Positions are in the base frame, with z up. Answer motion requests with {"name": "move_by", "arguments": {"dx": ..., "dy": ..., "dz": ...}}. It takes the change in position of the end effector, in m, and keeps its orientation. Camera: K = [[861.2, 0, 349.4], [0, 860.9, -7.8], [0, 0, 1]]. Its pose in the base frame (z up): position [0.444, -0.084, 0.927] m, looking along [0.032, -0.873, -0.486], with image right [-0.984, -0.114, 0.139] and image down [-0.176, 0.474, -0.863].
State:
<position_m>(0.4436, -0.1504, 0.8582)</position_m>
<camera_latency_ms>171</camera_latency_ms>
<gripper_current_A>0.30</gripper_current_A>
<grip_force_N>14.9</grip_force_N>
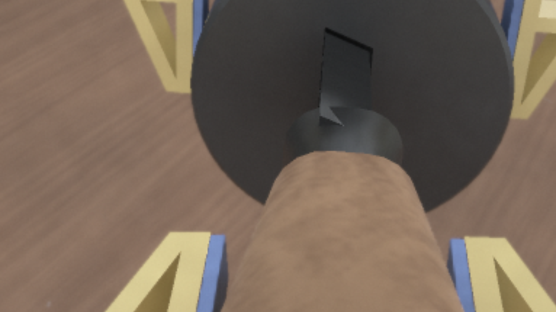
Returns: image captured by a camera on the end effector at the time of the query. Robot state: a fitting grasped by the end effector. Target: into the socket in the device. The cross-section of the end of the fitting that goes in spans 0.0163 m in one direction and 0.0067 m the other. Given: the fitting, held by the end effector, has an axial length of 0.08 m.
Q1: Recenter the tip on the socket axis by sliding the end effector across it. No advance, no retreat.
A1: {"name": "move_by", "arguments": {"dx": -0.0002, "dy": 0.0000, "dz": 0.0000}}
